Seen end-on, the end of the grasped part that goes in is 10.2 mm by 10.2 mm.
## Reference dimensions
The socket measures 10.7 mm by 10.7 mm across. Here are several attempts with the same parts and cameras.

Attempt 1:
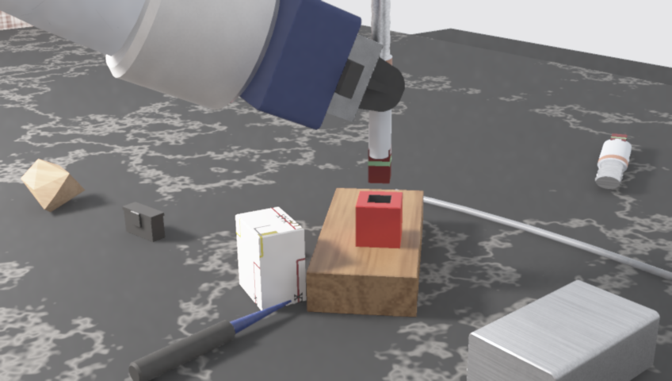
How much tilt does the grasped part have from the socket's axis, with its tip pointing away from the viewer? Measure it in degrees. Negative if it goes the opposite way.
0
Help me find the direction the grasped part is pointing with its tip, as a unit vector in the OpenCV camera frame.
[0.01, 0.94, 0.35]

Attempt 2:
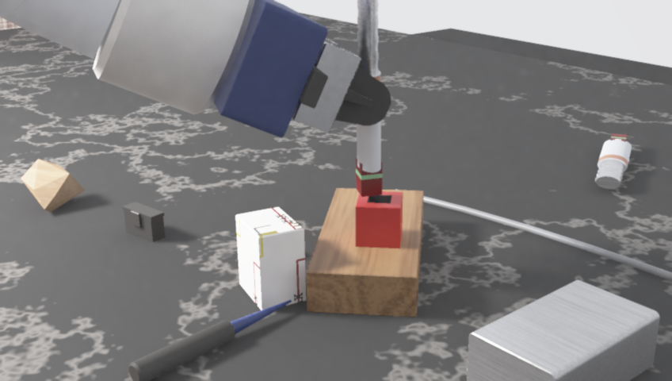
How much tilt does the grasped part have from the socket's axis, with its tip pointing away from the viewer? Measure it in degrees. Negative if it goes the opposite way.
2
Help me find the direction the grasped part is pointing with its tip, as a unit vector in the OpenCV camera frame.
[0.02, 0.92, 0.39]

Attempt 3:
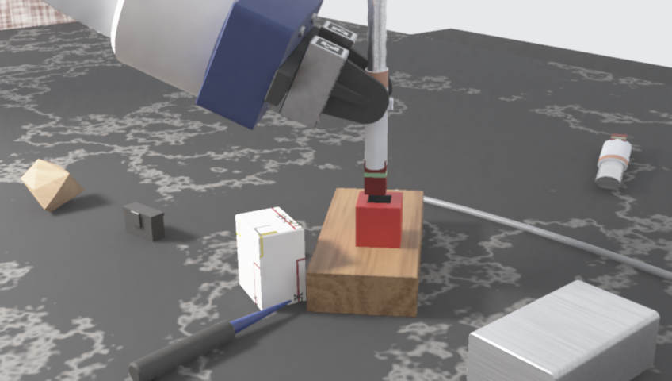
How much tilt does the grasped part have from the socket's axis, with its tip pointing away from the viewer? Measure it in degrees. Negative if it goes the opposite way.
-3
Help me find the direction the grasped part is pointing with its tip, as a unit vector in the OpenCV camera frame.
[0.01, 0.95, 0.30]

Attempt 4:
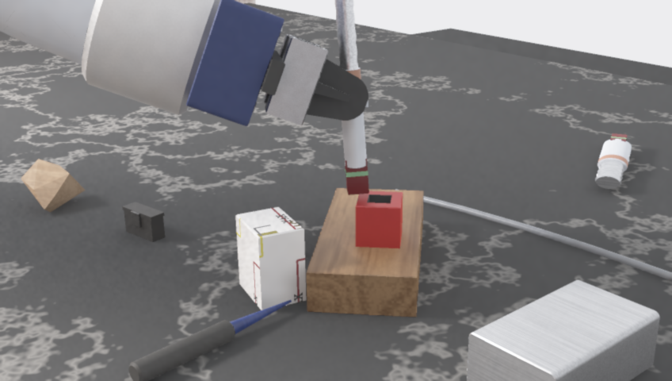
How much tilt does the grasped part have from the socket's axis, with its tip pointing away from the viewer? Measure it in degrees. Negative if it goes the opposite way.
-7
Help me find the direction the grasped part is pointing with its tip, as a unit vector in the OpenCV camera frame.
[0.08, 0.97, 0.22]

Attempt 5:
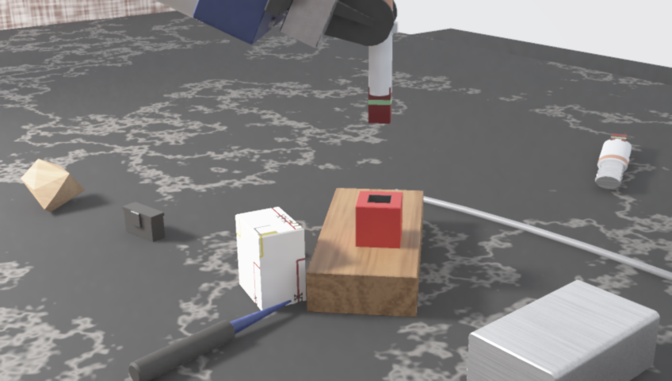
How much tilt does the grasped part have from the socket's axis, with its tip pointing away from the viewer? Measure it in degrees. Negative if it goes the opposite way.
-3
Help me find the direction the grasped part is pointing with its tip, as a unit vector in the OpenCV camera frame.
[0.01, 0.95, 0.30]

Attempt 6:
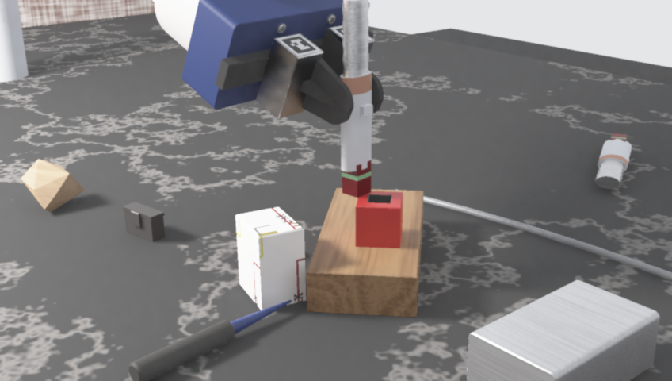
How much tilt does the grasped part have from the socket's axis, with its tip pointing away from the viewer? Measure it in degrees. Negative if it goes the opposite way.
0
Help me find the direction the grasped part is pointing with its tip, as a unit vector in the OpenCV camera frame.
[0.01, 0.94, 0.35]
